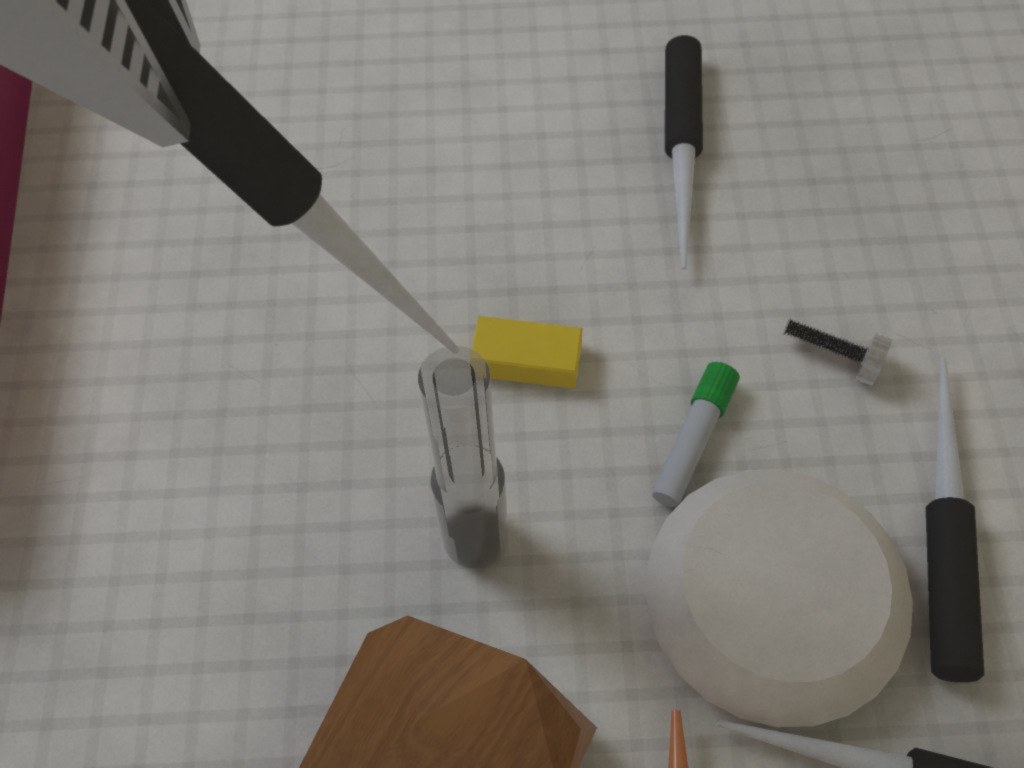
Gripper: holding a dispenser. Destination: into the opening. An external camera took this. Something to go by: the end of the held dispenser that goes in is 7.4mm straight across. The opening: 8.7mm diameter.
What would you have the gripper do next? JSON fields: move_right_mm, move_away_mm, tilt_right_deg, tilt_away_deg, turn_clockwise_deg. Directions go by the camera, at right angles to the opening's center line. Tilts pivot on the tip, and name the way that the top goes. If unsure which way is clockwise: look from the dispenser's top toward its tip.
{"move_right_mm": -1.2, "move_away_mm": -2.5, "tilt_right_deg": 31, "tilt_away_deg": -16, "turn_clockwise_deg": 0}
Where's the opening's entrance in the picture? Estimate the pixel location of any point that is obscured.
[453, 376]
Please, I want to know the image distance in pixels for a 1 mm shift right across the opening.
5.0
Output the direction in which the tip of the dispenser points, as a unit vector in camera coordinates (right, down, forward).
[0.56, 0.54, 0.63]
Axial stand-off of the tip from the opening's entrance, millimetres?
6 mm
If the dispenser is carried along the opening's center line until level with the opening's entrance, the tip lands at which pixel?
[458, 365]
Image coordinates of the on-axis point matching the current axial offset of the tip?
[452, 362]
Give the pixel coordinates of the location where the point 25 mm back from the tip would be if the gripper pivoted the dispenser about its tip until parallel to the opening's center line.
[447, 279]
